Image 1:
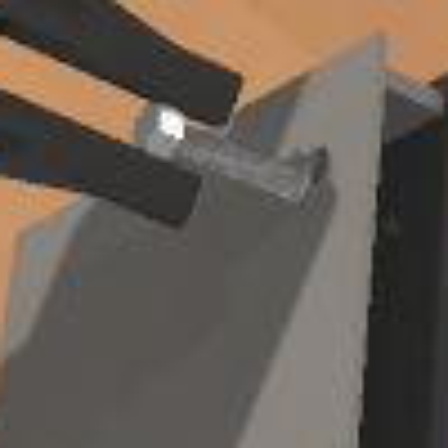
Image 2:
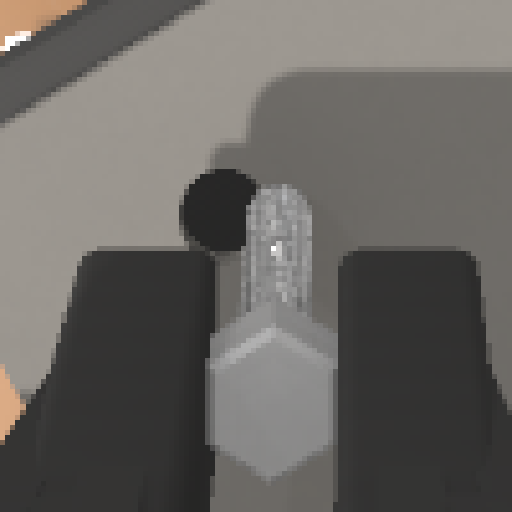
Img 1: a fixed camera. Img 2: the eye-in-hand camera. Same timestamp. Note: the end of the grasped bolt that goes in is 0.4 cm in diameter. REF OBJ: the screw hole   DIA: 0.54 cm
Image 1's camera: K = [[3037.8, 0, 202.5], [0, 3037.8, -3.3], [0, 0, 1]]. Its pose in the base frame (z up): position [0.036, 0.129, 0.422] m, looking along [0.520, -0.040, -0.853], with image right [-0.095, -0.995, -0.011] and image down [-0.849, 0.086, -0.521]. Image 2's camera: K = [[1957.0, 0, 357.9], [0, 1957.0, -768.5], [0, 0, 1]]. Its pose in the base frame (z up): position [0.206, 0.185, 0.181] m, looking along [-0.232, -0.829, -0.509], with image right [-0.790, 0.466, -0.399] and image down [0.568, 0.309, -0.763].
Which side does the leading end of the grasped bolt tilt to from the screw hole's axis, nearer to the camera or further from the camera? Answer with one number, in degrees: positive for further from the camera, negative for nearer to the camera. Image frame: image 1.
-1

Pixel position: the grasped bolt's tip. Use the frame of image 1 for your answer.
[299, 187]

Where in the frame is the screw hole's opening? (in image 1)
[315, 165]

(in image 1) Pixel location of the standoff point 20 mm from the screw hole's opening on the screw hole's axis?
[191, 109]

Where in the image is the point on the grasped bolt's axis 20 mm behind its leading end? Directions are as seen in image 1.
[170, 135]

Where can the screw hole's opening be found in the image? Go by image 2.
[223, 215]

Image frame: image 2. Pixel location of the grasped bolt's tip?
[279, 217]

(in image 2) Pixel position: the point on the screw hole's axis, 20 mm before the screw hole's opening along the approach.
[195, 357]

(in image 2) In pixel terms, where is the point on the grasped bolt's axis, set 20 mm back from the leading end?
[273, 371]

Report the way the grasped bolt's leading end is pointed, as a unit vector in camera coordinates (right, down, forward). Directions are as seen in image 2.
[-0.03, 0.12, 0.99]

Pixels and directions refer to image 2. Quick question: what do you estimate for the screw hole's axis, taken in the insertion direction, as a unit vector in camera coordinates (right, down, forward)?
[0.00, 0.14, 0.99]

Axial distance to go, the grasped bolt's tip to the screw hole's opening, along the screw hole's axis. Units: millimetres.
1 mm

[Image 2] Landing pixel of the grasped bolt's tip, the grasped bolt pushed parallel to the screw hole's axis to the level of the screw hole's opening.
[280, 209]

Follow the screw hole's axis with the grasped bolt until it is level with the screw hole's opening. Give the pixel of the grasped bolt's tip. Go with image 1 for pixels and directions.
[306, 191]
